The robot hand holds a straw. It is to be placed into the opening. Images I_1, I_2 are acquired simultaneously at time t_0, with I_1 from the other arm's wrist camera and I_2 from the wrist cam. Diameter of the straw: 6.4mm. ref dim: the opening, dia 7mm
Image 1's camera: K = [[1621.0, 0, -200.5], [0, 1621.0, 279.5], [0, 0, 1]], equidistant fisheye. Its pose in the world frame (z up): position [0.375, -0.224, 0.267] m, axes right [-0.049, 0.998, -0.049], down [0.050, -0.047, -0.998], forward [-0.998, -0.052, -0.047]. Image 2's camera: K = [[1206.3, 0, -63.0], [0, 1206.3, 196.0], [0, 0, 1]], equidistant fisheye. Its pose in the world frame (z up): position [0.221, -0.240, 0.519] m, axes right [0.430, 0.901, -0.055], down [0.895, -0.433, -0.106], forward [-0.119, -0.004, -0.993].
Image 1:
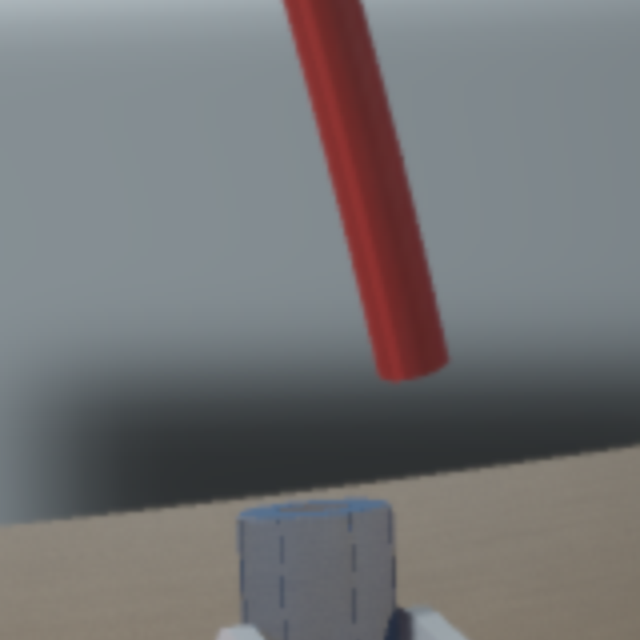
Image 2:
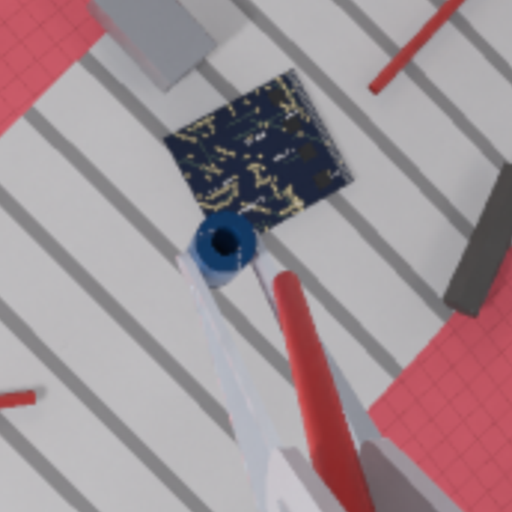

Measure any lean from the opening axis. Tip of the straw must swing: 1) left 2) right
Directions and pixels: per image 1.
1
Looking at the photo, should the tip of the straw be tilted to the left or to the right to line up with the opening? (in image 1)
To the left.
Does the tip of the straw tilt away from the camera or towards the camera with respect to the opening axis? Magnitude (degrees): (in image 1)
17° away
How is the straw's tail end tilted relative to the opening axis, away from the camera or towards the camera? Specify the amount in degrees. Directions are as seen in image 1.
17° towards
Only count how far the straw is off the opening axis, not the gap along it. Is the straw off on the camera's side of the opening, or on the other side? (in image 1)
the camera's side
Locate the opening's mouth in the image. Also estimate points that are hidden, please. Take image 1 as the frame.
(314, 507)
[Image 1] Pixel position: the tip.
(413, 366)
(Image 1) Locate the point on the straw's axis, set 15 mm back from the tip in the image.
(374, 200)
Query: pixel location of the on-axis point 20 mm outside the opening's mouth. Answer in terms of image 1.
(300, 297)
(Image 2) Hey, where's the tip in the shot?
(286, 284)
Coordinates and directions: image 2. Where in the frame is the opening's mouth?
(226, 241)
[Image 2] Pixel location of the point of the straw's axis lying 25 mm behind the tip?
(293, 309)
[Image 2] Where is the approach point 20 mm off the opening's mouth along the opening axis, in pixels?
(236, 227)
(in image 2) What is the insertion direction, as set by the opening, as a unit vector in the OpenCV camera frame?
[0.12, 0.19, 0.97]
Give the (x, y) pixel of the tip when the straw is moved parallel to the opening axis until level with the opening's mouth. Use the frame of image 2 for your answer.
(277, 290)
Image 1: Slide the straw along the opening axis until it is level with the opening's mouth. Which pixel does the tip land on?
(422, 516)
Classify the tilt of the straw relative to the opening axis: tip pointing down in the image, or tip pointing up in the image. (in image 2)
Up
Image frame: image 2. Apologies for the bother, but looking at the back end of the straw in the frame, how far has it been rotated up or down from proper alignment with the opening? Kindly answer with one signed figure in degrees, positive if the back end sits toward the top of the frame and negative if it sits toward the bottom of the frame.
-18°
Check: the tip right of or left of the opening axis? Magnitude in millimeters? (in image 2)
12 mm right
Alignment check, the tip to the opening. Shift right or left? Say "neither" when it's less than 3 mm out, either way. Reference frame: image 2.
Left
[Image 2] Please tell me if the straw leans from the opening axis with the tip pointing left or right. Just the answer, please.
Right
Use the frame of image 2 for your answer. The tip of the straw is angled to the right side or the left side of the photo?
It is angled to the right side.
